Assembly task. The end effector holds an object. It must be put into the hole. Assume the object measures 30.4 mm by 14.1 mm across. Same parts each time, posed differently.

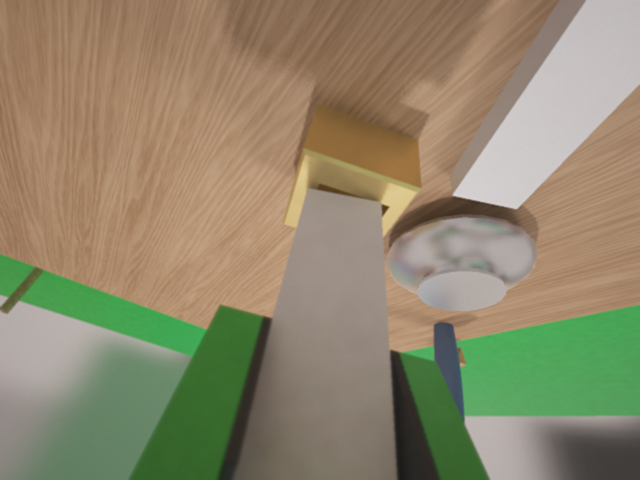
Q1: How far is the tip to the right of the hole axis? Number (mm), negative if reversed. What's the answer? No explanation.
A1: -3.3
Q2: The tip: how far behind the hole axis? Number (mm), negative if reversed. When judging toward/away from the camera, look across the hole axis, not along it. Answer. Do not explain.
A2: -0.3
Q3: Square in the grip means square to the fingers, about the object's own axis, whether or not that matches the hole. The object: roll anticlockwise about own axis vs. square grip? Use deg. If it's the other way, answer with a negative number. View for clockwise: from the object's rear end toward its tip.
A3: 9
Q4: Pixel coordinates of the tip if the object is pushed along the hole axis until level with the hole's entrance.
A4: [341, 204]
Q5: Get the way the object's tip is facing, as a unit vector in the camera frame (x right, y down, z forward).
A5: [0.12, -0.68, 0.73]

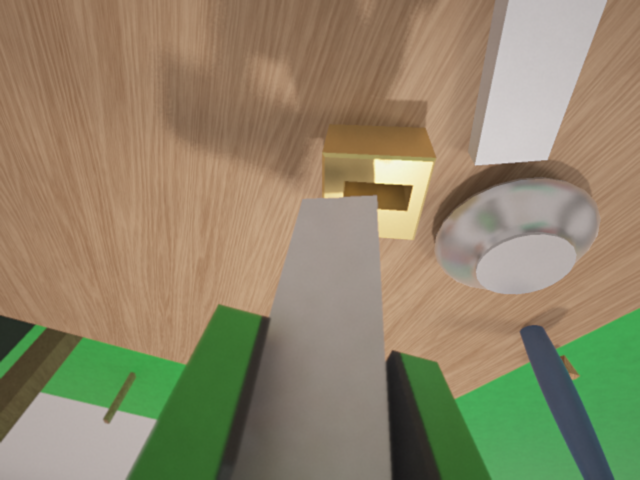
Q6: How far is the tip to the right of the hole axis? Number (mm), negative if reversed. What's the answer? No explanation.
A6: -15.5
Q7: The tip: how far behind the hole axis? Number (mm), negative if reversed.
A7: -2.7
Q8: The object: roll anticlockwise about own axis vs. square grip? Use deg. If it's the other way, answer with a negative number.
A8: 25
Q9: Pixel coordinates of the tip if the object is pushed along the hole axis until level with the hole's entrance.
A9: [342, 190]
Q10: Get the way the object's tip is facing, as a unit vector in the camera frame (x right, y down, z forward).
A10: [0.11, -0.66, 0.74]

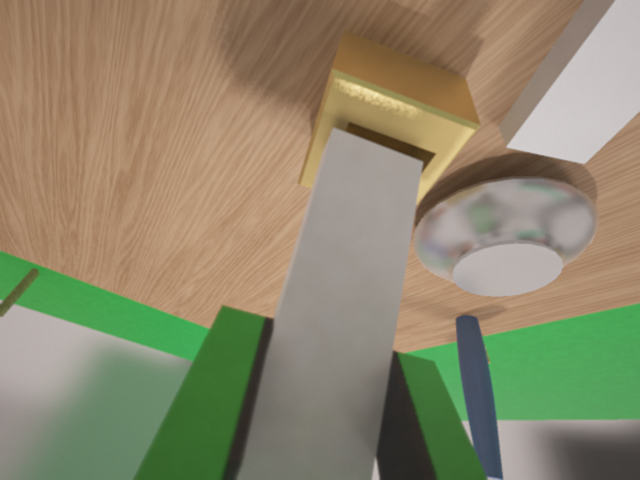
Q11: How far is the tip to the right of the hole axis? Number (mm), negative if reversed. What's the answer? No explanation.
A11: -4.4
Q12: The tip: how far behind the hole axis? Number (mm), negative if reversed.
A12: -1.6
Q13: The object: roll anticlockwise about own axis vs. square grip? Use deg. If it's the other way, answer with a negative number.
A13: -1
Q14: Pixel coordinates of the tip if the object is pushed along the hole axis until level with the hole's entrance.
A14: [370, 151]
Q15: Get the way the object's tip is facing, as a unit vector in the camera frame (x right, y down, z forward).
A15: [0.25, -0.91, 0.33]

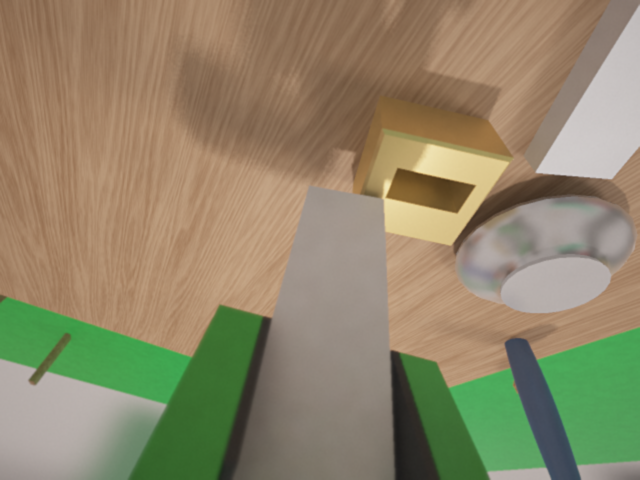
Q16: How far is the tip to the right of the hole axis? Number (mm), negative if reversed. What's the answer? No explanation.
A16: -33.8
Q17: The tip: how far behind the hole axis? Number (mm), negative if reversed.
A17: 1.8
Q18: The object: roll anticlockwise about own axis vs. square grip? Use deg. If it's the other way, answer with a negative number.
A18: 10
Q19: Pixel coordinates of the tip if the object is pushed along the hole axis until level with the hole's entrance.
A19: [343, 202]
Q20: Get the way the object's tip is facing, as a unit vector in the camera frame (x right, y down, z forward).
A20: [0.13, -0.69, 0.71]

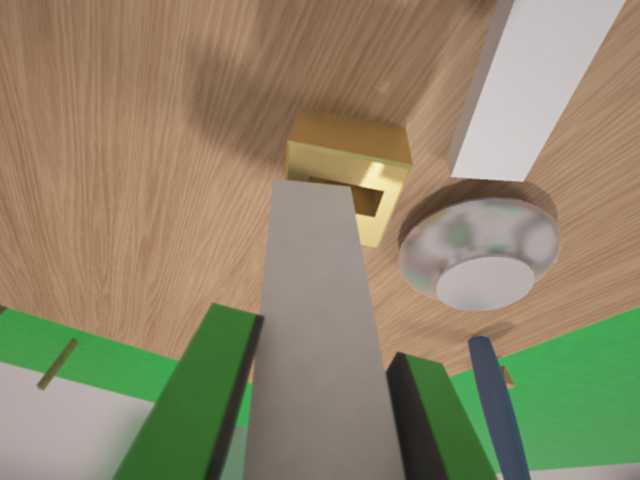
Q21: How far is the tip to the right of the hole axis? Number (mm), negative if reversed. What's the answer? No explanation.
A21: -13.6
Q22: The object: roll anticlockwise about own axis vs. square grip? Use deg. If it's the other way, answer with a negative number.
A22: 8
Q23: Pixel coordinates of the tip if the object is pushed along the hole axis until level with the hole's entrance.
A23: [311, 192]
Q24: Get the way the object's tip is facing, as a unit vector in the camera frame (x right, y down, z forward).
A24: [-0.05, -0.74, 0.68]

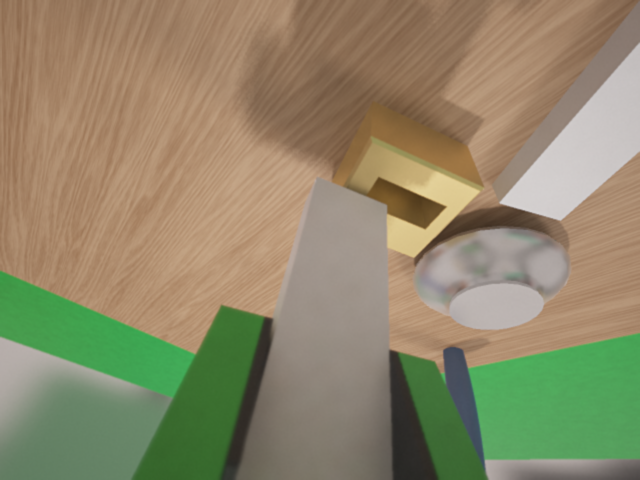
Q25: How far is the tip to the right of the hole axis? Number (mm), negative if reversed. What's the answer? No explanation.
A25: -23.4
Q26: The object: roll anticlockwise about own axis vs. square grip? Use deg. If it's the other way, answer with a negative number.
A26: -4
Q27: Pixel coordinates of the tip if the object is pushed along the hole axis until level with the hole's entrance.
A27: [345, 201]
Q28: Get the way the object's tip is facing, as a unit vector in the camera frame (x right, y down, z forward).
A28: [0.14, -0.71, 0.69]

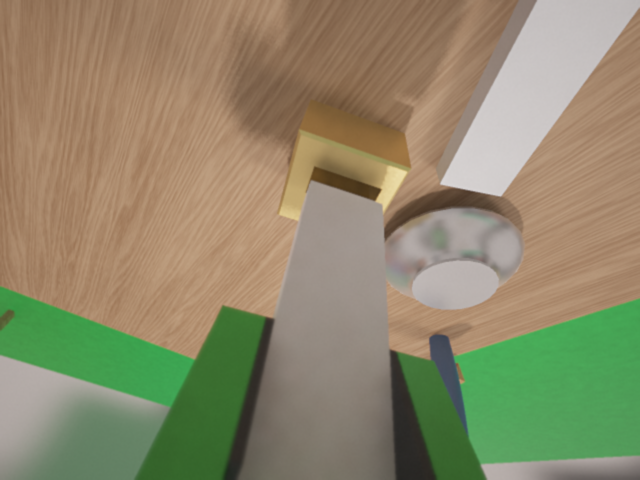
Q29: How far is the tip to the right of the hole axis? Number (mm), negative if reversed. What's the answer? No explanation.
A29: 0.0
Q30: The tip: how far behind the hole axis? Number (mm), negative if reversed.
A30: 0.0
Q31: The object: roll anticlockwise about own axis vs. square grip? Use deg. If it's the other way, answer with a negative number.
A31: 0
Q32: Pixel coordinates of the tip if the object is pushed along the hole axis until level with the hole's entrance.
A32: [342, 191]
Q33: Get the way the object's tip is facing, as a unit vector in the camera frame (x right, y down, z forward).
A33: [0.12, -0.70, 0.71]

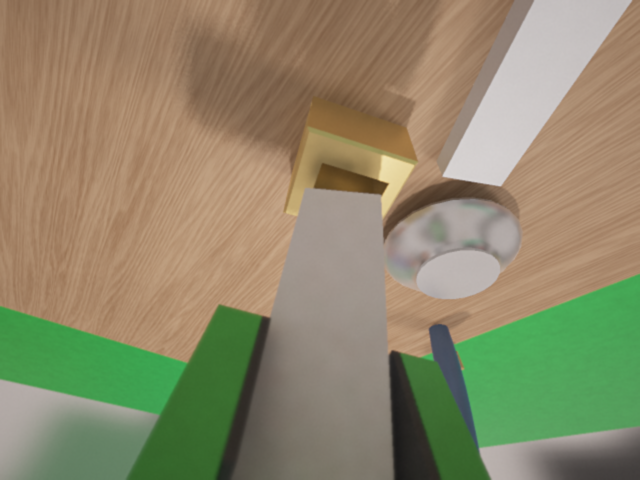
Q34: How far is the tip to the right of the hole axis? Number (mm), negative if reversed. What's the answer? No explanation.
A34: -3.9
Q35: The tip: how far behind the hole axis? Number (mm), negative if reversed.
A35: 0.6
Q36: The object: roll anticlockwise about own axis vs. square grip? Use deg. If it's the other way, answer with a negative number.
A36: 15
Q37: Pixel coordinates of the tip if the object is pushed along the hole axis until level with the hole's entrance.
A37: [341, 187]
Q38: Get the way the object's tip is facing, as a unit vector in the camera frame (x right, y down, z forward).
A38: [0.12, -0.70, 0.71]
